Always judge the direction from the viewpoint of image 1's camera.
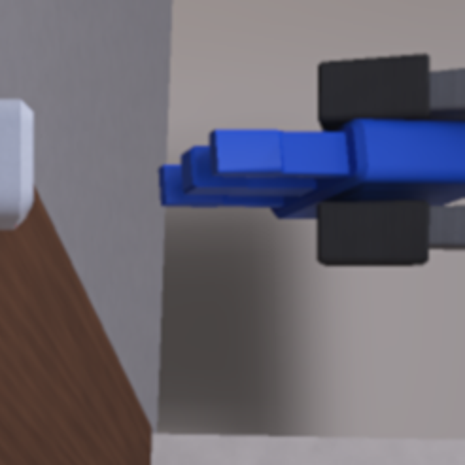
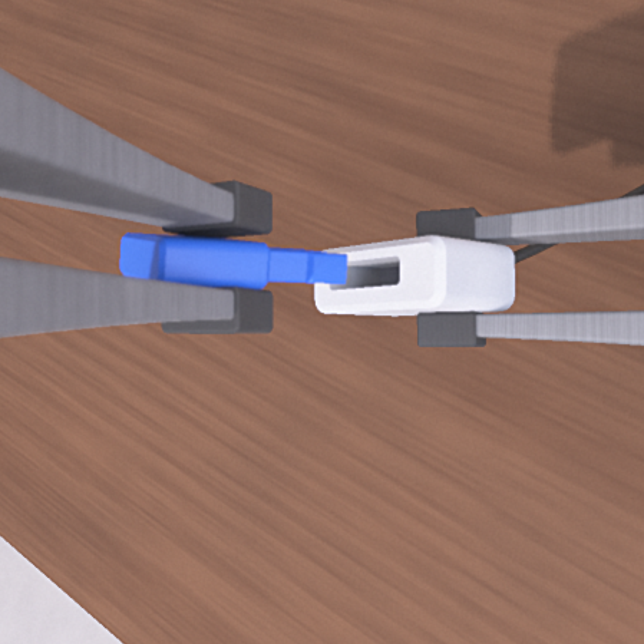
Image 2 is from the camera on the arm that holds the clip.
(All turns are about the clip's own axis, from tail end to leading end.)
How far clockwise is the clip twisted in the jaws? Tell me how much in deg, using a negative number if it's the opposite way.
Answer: -10

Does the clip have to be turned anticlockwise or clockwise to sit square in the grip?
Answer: Clockwise
